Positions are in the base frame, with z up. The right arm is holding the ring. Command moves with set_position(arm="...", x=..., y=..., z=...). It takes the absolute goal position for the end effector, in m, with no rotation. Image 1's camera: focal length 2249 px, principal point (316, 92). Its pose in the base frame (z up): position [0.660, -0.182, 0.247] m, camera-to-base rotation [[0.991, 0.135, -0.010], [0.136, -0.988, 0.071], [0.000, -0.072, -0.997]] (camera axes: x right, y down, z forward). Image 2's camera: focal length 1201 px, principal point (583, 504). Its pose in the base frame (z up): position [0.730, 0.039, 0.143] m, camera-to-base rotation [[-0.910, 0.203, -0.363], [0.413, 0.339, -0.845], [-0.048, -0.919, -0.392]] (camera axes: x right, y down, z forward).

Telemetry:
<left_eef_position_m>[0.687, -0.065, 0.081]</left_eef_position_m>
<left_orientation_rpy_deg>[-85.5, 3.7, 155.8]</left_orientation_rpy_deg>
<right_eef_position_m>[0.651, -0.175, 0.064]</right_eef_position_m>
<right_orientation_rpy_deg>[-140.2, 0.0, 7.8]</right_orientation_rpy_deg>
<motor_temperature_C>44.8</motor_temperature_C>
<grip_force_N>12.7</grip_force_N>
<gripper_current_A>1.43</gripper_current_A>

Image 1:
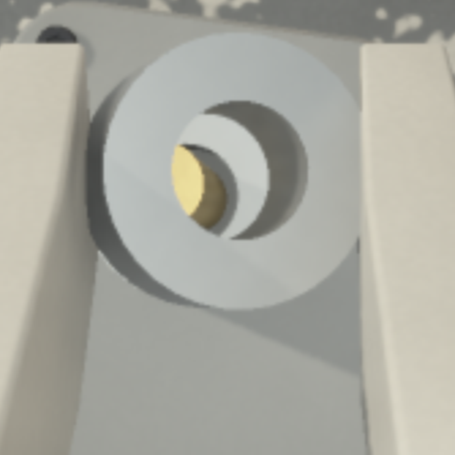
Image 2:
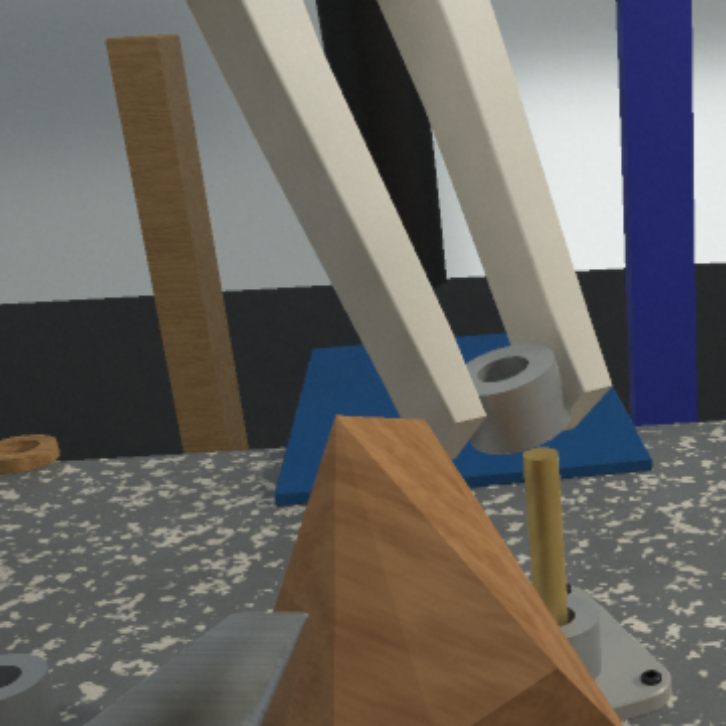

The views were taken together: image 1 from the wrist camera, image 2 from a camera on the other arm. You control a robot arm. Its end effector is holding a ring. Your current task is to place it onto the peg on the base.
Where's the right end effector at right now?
[0.651, -0.175, 0.064]

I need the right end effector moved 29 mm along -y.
set_position(arm="right", x=0.651, y=-0.204, z=0.064)
